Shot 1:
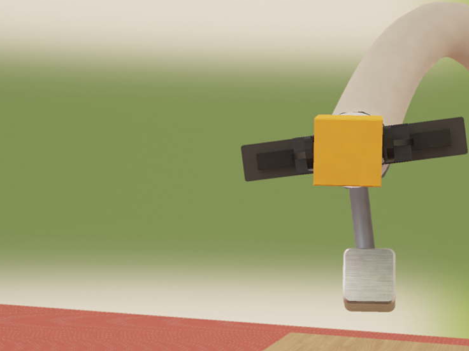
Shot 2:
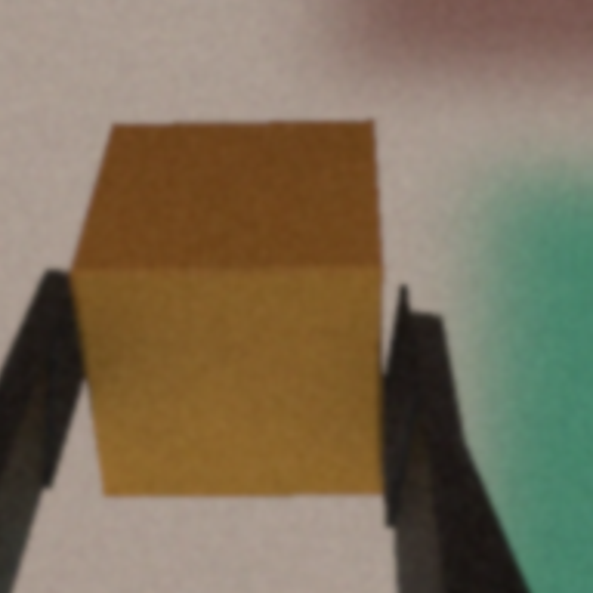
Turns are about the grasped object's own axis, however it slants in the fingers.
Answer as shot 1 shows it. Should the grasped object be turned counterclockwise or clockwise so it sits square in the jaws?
Counterclockwise
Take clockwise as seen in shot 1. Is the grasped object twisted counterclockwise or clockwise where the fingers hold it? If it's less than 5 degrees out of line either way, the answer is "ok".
Clockwise
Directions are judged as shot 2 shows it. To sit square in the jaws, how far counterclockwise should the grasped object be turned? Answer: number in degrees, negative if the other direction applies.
-8
